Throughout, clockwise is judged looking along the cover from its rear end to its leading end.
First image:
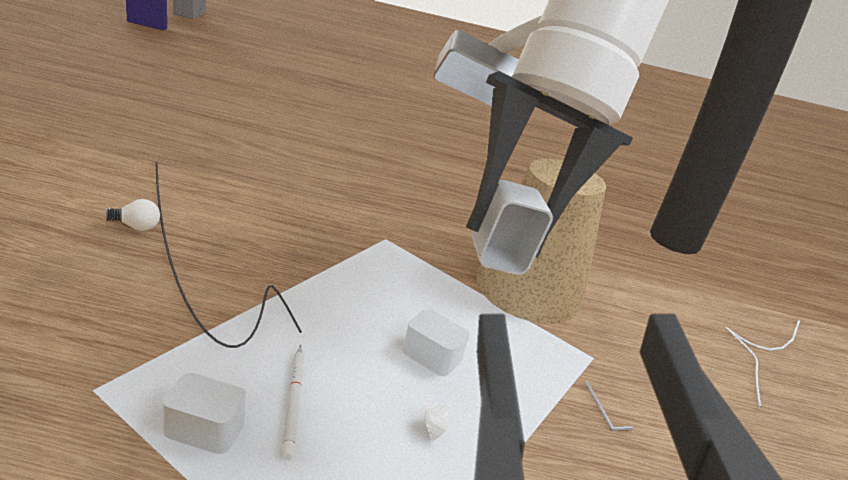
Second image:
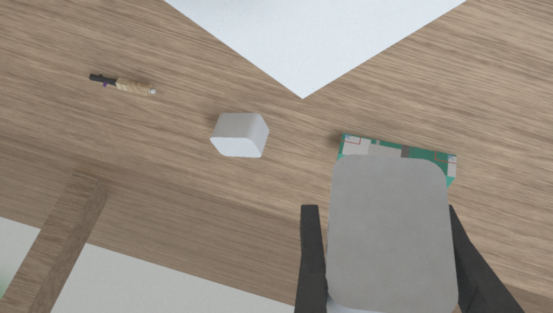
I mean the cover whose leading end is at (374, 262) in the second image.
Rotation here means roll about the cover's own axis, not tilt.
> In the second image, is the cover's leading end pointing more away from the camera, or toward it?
away
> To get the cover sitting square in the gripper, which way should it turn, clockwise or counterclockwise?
counterclockwise
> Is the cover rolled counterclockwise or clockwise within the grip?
clockwise
